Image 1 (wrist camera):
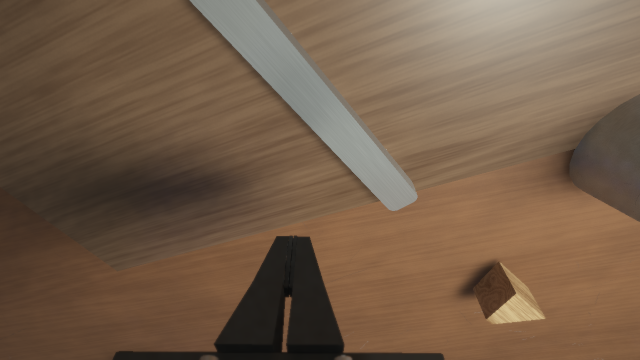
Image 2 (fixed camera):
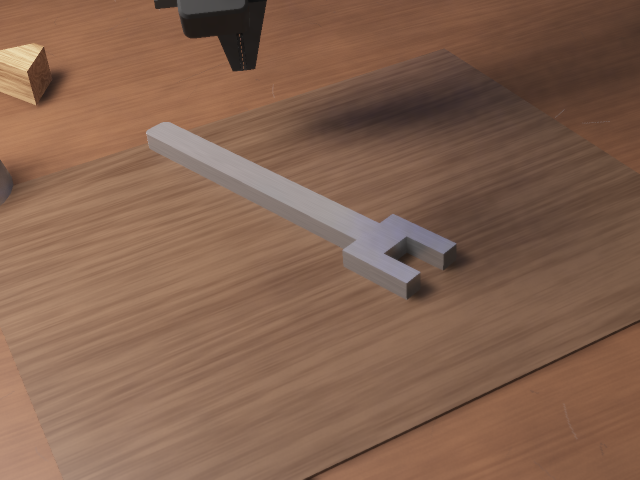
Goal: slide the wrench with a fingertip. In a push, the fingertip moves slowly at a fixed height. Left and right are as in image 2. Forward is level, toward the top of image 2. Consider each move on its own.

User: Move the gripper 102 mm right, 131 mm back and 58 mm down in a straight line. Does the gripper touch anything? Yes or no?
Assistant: Yes

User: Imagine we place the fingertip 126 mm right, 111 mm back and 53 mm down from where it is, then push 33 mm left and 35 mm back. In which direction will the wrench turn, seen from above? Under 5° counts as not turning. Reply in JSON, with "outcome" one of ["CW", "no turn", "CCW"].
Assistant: {"outcome": "CW"}

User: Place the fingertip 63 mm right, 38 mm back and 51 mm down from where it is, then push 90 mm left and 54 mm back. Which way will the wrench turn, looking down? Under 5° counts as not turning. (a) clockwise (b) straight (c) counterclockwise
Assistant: c

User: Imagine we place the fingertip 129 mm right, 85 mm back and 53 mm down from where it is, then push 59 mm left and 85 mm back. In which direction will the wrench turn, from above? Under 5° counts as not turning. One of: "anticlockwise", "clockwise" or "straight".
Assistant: clockwise
